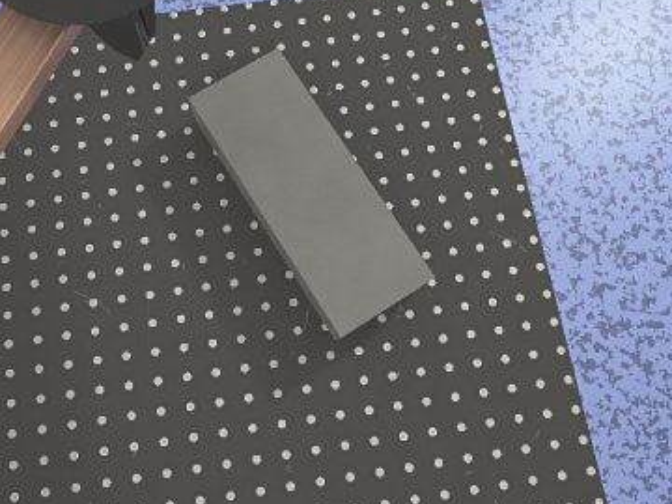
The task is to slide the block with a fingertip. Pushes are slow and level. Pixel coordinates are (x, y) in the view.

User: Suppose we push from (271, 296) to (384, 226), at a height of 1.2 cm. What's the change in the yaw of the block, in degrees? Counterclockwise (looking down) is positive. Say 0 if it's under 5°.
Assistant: 41
